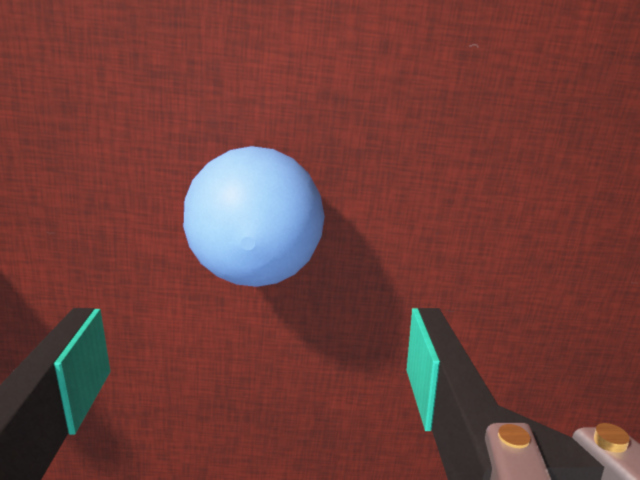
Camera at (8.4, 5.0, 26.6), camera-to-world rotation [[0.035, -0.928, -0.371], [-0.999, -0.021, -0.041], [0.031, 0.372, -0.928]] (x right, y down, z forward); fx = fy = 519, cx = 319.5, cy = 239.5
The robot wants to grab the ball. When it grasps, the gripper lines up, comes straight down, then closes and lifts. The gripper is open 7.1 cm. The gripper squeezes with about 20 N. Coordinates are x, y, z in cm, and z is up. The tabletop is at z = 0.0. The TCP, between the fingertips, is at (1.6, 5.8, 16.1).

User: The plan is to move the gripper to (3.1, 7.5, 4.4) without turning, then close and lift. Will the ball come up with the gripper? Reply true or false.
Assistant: false

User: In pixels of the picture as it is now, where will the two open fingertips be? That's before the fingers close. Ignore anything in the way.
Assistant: (159, 159) and (324, 161)

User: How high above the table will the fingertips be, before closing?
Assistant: 4.4 cm

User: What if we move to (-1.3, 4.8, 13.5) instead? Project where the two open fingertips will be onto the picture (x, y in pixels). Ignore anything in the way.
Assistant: (183, 376) and (417, 375)

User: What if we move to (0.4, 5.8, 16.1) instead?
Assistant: (112, 380) and (403, 379)

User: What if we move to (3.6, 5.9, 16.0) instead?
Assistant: (93, 258) and (412, 259)

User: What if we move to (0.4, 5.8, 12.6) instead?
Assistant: (151, 311) and (383, 310)
